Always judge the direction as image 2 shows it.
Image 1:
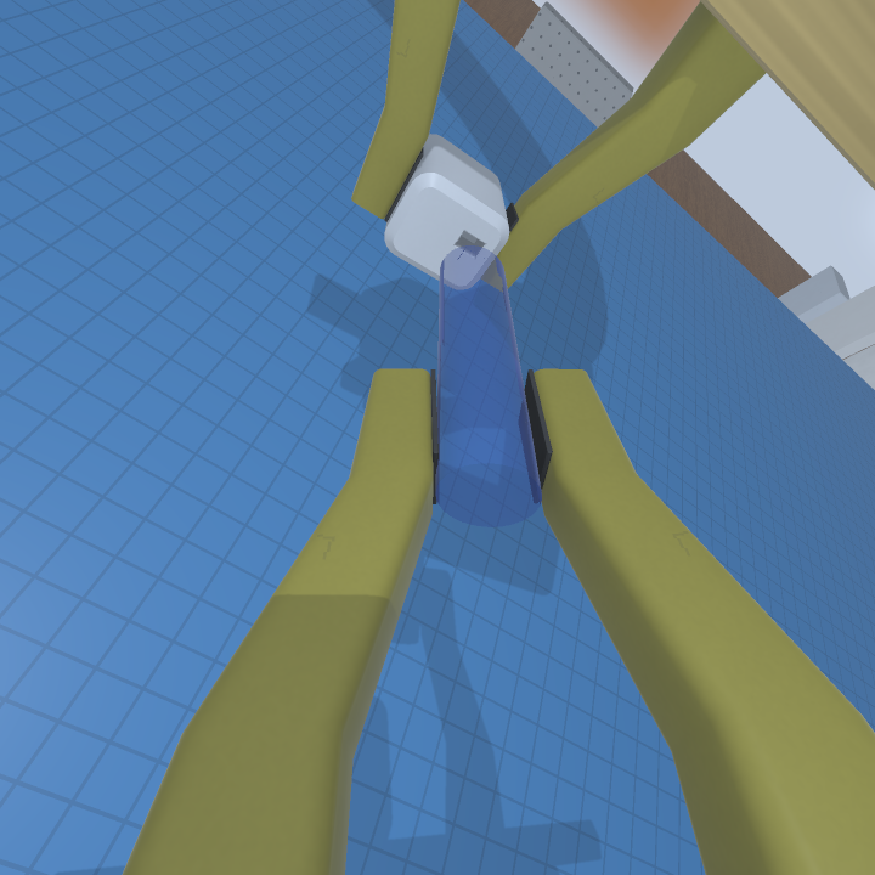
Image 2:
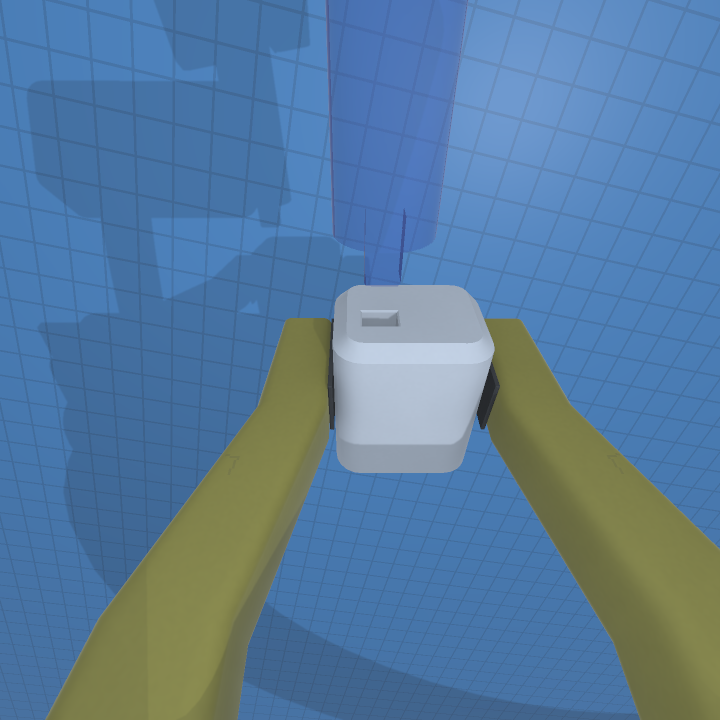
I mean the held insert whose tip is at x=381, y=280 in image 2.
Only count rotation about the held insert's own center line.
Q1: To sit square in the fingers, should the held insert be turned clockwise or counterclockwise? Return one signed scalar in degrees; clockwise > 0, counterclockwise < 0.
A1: -30.5
